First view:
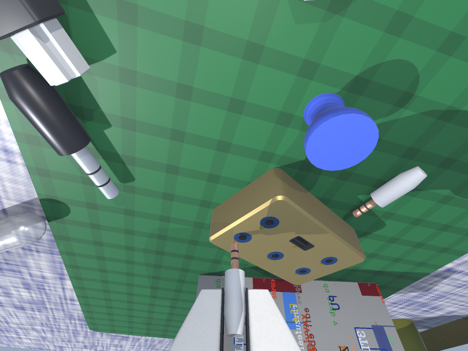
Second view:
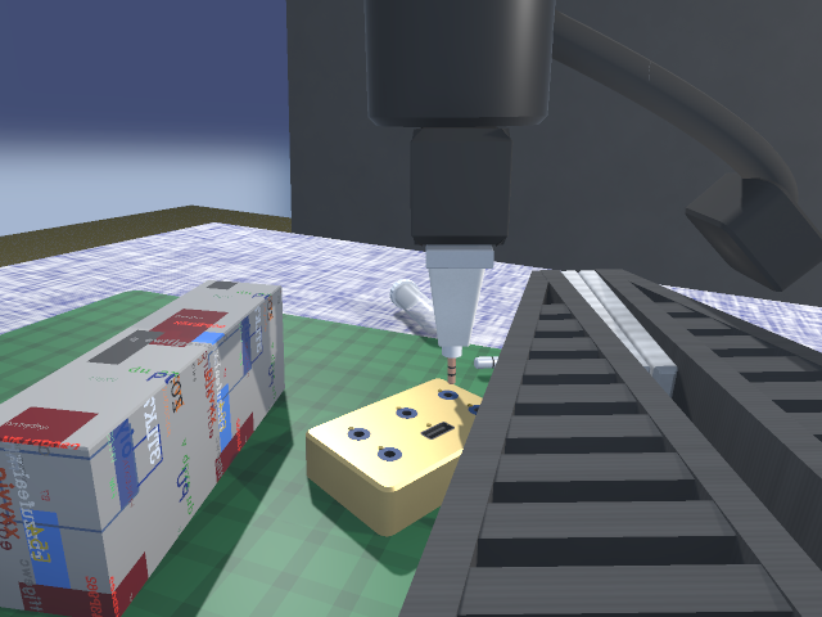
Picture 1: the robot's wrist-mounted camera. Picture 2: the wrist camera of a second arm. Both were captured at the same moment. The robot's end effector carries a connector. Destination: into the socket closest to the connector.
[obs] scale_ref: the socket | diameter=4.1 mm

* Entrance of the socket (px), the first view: (242, 237)
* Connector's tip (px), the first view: (234, 243)
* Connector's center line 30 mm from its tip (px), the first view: (234, 314)
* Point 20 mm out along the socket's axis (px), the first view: (243, 278)
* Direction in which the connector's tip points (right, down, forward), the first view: [0.00, -0.71, 0.71]
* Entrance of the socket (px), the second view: (448, 395)
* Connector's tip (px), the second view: (451, 383)
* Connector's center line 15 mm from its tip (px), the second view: (451, 351)
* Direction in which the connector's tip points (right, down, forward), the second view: [0.01, 0.94, 0.33]
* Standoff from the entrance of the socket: 3.9 mm
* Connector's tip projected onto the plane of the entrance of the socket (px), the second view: (450, 391)
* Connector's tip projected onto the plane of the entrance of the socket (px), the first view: (234, 236)

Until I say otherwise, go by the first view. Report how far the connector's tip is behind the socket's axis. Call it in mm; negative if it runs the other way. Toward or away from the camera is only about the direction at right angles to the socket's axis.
-1.3

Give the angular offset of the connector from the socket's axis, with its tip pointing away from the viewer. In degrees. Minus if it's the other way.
-3

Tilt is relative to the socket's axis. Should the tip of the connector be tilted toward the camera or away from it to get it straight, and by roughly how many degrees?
Away from the camera, 3°

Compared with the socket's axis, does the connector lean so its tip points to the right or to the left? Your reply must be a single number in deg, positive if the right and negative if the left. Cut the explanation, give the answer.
-1

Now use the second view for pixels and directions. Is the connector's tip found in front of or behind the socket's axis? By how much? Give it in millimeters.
Behind, 3.9 mm
